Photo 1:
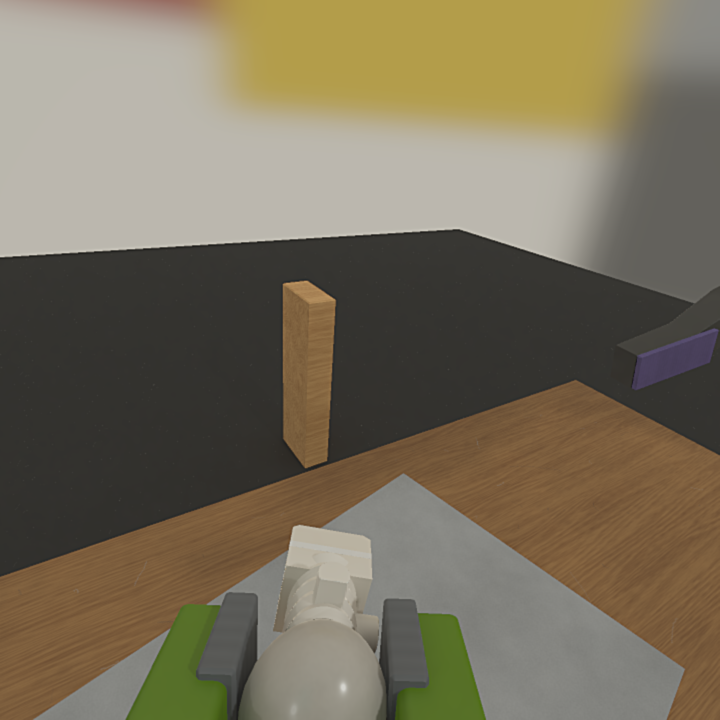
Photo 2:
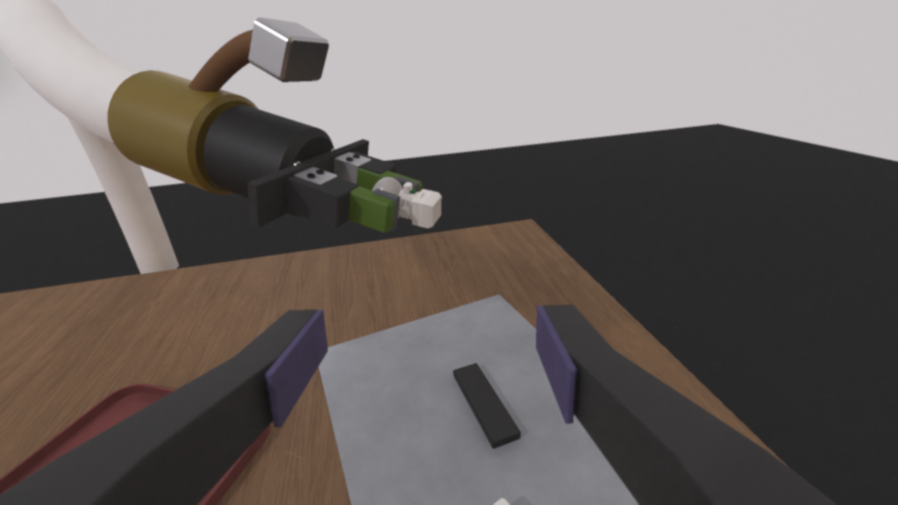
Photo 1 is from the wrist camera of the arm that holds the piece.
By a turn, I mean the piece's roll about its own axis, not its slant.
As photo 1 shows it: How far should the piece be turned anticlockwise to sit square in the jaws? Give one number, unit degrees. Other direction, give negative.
9

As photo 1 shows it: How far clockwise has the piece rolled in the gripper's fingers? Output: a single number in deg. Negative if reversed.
9

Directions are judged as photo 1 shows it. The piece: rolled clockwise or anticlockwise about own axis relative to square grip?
clockwise
